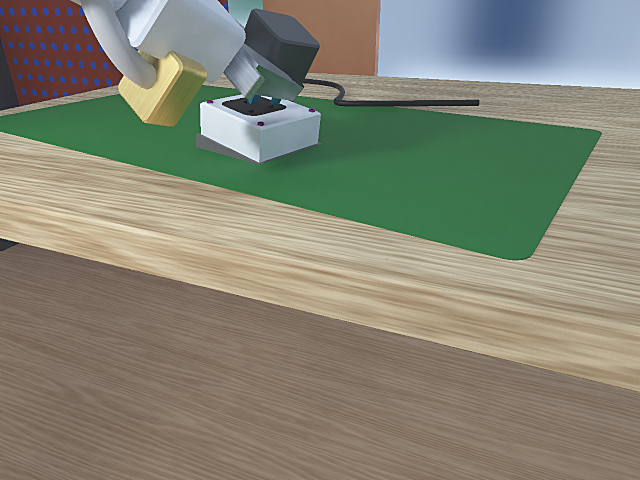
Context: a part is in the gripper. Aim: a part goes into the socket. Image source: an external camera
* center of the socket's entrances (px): [254, 105]
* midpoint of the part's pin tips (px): [257, 96]
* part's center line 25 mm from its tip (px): [269, 68]
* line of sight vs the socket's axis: 72 degrees
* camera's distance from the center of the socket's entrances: 41.6 cm
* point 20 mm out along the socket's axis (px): [255, 80]
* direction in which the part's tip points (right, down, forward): [-0.44, 0.66, 0.61]
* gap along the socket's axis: 8.0 mm
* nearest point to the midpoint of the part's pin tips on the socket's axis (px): [254, 95]
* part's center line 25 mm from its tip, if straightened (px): [258, 64]
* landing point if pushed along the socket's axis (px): [257, 106]
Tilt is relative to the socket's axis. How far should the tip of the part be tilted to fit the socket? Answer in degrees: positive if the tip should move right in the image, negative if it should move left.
+19°
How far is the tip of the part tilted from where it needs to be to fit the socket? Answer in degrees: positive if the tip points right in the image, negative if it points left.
-19°
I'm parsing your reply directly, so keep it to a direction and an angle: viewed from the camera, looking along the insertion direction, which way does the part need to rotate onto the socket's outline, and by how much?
counterclockwise 8°
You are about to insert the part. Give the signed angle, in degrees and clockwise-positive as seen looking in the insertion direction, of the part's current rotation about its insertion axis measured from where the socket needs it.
+8°
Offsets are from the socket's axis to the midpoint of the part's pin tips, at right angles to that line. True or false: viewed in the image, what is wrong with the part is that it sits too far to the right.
True
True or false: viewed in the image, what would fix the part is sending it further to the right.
False
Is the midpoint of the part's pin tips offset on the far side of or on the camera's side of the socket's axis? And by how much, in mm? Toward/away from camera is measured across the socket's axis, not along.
Can't tell exactly from this view: probably between 9.0 mm to the camera's side and 2.0 mm to the far side. I'd look again from closer, or from another side.
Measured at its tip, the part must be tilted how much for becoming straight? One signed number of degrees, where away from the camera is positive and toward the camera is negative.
-11°
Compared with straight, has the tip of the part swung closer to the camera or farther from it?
farther
